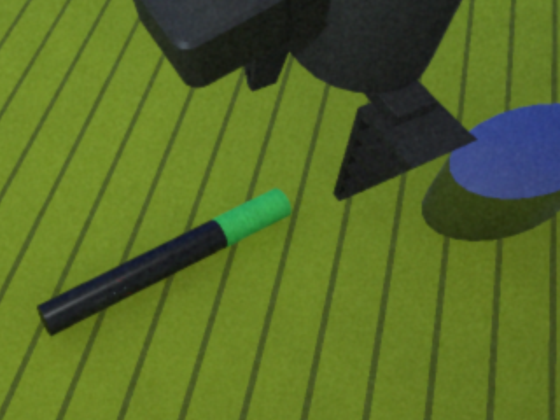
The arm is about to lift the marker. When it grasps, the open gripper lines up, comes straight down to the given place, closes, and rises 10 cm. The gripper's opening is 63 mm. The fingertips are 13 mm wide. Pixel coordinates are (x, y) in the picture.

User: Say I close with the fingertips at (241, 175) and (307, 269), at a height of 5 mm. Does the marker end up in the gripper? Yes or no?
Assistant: Yes
